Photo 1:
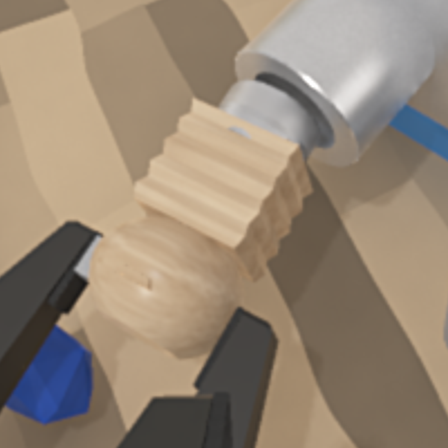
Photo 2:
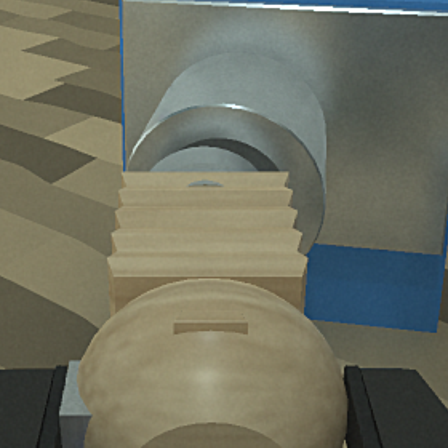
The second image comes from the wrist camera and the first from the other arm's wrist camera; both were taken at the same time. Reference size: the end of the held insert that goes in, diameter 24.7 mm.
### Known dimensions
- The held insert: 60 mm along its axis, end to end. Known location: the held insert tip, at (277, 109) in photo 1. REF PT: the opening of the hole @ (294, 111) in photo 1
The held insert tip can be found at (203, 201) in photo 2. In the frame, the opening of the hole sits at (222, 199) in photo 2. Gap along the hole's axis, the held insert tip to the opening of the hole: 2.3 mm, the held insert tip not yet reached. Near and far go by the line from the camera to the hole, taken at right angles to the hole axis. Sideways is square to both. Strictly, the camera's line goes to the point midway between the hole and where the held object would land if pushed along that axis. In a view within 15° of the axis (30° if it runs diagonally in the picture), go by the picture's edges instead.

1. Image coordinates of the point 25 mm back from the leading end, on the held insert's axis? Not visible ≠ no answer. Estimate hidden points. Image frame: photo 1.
(223, 196)

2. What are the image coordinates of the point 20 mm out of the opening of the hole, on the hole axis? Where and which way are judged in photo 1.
(239, 169)

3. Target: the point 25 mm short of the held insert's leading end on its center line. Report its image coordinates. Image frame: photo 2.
(205, 289)

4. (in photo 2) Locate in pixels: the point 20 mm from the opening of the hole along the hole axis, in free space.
(206, 256)

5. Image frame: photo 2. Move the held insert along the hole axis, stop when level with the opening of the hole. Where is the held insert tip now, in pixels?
(205, 195)

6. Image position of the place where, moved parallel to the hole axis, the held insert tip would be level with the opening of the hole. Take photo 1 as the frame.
(283, 103)

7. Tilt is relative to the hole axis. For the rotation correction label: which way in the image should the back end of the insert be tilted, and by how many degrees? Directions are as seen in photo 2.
Left, 10°

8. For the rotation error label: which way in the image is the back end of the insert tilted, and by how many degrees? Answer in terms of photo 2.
Right, 10°

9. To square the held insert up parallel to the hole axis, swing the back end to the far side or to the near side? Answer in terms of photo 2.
near side

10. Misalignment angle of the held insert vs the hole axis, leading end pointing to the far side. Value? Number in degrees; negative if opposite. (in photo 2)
-3

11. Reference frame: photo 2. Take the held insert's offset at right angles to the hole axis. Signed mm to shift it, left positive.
-3 mm

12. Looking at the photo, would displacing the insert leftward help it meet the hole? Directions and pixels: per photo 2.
No

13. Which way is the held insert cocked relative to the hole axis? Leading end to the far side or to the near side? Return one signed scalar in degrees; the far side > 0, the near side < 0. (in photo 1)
0
